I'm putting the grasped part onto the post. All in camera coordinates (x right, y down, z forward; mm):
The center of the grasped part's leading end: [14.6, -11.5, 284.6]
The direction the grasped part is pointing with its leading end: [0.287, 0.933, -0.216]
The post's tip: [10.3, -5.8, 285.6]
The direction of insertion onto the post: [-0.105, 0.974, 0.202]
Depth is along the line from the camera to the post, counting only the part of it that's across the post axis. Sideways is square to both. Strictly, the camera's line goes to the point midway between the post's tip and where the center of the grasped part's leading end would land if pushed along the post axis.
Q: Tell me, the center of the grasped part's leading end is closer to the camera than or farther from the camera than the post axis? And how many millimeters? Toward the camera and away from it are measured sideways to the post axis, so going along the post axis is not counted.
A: 0 mm
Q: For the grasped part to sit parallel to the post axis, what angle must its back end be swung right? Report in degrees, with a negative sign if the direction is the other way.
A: 24
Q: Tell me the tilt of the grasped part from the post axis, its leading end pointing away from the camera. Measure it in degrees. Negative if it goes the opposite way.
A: -24
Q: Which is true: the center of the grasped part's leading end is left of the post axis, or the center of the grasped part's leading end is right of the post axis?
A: right
